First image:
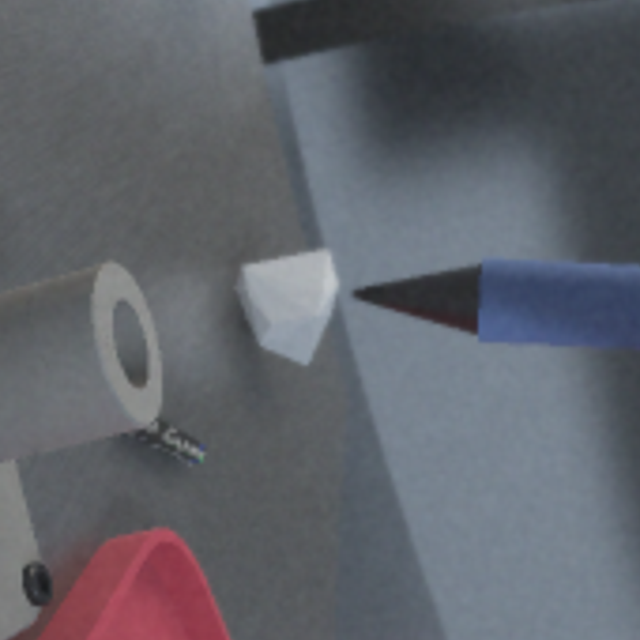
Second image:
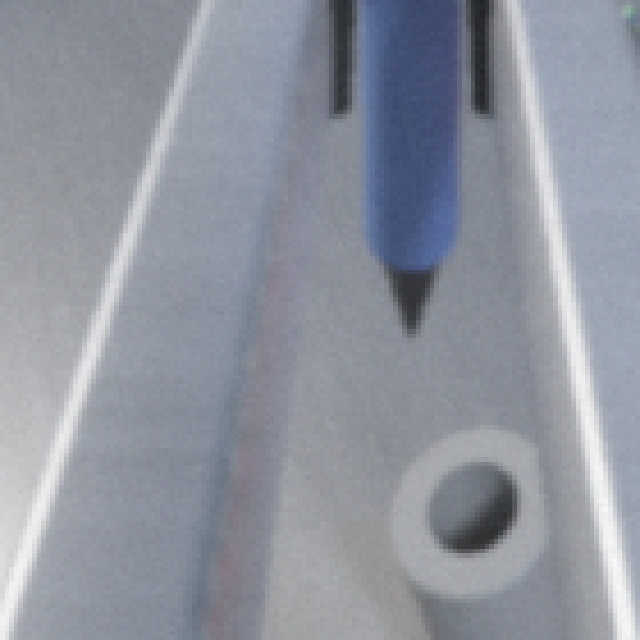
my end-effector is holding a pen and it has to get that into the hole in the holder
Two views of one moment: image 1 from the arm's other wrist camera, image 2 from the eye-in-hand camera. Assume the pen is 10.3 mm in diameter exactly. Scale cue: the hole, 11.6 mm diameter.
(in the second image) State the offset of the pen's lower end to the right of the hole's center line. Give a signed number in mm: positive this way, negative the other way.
0
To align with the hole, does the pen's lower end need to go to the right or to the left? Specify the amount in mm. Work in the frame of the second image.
0 mm
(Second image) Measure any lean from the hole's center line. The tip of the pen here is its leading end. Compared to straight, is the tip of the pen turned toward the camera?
No
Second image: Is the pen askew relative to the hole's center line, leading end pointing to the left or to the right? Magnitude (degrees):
Left, 14.2°
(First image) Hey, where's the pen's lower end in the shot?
(352, 293)
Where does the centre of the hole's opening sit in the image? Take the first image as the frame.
(131, 344)
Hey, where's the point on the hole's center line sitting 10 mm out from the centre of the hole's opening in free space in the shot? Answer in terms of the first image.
(201, 326)
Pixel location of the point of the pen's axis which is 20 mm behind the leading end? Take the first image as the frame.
(513, 301)
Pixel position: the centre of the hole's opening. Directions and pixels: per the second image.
(472, 507)
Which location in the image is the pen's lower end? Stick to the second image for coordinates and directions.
(411, 333)
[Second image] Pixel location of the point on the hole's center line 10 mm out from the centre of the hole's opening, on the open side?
(451, 451)
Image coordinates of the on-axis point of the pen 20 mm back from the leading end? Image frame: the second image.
(411, 203)
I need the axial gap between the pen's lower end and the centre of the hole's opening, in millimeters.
30 mm
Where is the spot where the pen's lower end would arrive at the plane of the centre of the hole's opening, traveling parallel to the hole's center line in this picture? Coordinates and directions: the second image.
(476, 505)
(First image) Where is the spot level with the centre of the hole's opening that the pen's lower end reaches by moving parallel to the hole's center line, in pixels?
(132, 347)
